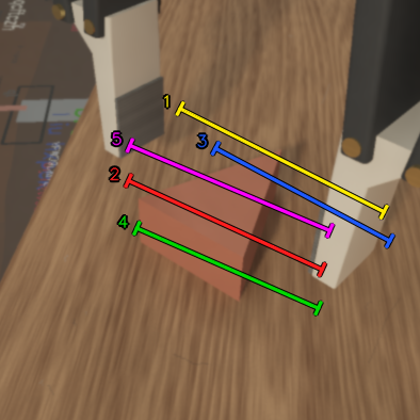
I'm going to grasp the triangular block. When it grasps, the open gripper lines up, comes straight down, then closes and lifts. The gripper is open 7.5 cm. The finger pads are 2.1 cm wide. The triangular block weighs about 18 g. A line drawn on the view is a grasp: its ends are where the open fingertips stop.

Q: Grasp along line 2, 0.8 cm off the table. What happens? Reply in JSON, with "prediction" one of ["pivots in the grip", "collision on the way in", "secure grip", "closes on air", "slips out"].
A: {"prediction": "secure grip"}
